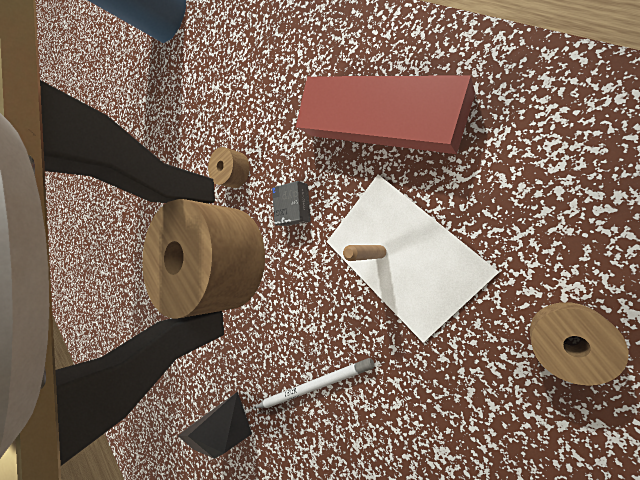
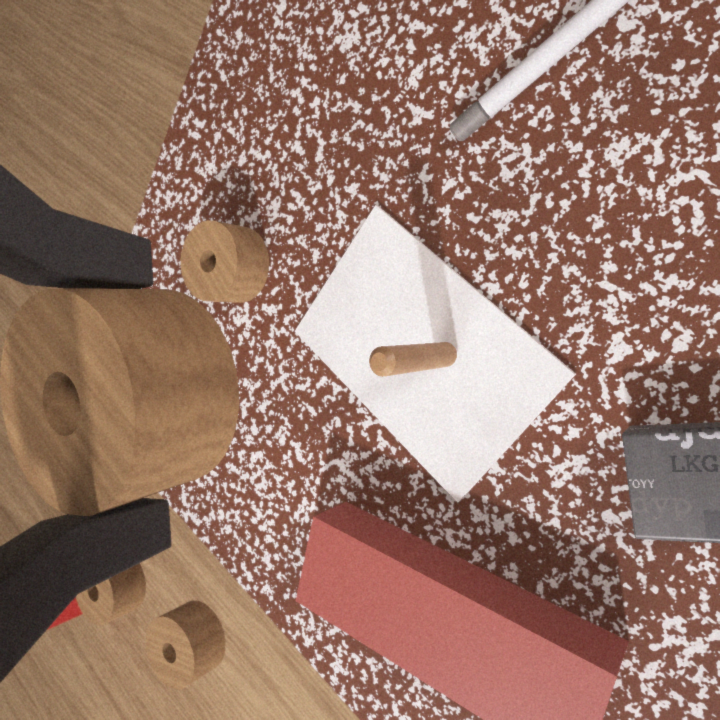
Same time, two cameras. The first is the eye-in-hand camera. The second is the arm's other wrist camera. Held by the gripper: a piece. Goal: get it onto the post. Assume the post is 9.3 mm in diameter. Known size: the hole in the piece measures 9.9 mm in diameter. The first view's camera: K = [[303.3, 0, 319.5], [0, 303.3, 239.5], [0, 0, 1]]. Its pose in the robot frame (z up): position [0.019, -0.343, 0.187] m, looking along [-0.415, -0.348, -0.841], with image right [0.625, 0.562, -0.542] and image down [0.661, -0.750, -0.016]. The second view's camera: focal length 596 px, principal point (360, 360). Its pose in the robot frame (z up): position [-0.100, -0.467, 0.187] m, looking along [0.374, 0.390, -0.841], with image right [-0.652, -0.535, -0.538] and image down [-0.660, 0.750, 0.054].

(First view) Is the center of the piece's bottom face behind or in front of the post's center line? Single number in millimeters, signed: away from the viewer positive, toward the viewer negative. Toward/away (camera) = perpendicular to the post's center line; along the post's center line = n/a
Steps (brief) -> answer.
The first view: leading end at (228, 258), post at (348, 253)
The second view: leading end at (169, 386), post at (378, 361)
Let g be the gap along the axis, d the offset away from the first view's camera, and s the offset downward in the first view
s ≈ -0.1 mm
In the first view it looks 41.9 mm out along the axis: 0.46 g + 0.89 d = 41.9
In the second view it looks 38.3 mm out along the axis: 0.51 g - 0.86 d - 0.03 s = 38.3
Solving: g = 82.5 mm, d = 4.4 mm
Answer: 4.4
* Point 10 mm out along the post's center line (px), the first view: (340, 253)
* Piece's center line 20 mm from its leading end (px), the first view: (174, 257)
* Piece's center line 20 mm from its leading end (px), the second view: (63, 403)
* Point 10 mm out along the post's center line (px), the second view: (361, 363)
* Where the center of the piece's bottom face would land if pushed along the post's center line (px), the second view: (392, 361)
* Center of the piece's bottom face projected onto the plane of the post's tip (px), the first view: (341, 253)
